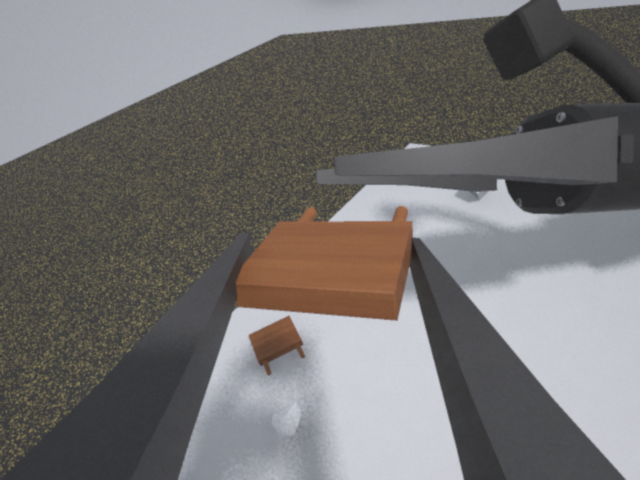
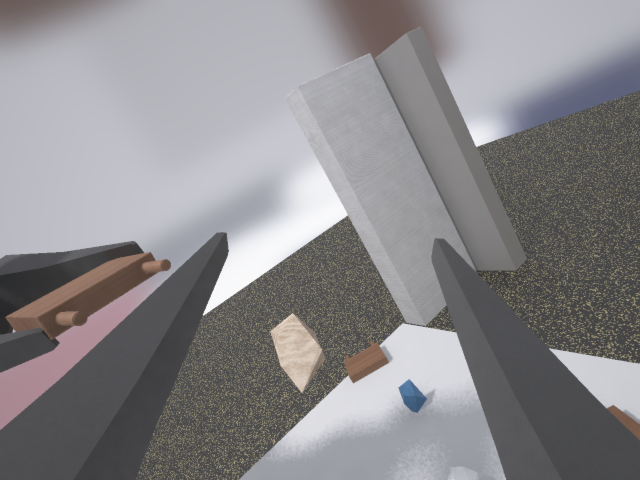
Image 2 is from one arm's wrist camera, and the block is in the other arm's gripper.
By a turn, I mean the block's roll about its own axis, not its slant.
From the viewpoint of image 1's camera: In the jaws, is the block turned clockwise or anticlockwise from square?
anticlockwise

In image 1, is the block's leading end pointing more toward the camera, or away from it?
away
